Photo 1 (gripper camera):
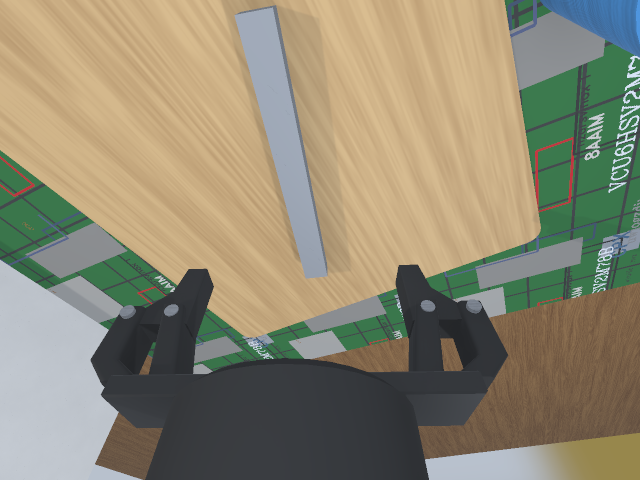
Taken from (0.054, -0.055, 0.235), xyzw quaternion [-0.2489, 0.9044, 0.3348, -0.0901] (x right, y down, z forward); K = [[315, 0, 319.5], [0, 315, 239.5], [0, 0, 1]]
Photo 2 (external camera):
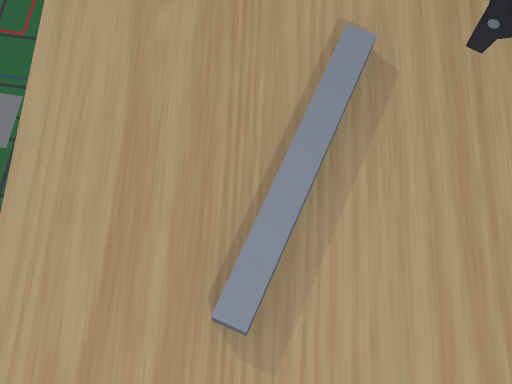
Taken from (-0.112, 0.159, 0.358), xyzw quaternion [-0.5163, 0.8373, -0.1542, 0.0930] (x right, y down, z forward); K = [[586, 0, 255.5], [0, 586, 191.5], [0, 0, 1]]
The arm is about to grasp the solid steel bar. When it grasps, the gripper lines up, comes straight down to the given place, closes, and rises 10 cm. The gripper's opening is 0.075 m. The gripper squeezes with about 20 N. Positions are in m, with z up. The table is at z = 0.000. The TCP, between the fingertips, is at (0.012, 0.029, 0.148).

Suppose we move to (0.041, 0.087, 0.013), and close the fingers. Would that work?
No
